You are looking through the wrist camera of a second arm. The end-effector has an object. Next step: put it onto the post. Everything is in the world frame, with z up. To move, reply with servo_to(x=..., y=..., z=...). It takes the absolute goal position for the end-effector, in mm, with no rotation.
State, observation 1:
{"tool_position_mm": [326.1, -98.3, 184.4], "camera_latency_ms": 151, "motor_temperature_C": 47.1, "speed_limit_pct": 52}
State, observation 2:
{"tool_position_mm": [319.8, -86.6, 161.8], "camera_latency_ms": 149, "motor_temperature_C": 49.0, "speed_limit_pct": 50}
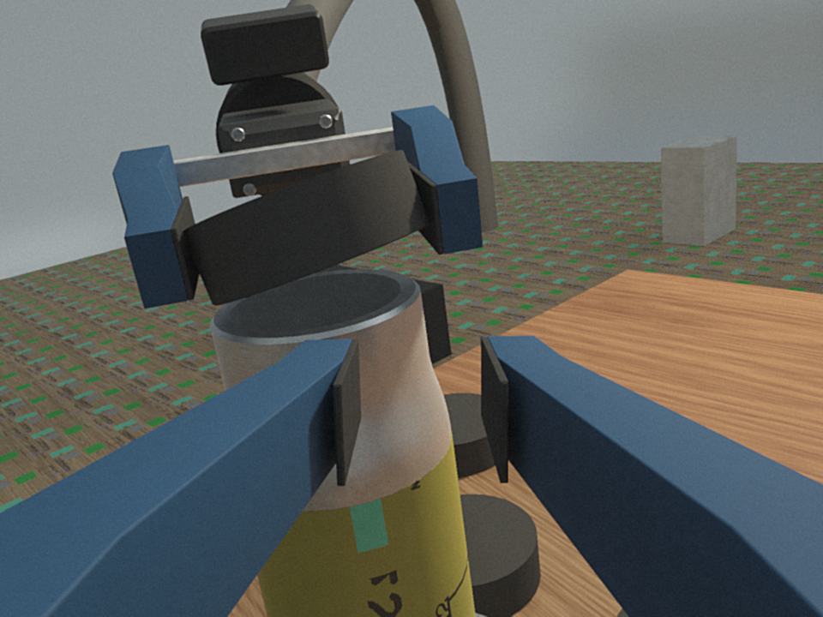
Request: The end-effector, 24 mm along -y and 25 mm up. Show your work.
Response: Now at [319.8, -86.6, 161.8]
Move by [0.0, -24.0, 25.0]
x: 319.8 + 0.0 = 319.8
y: -86.6 - 24.0 = -110.6
z: 161.8 + 25.0 = 186.8
=> servo_to(x=319.8, y=-110.6, z=186.8)

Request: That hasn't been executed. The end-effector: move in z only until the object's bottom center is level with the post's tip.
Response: servo_to(x=319.8, y=-86.6, z=152.9)
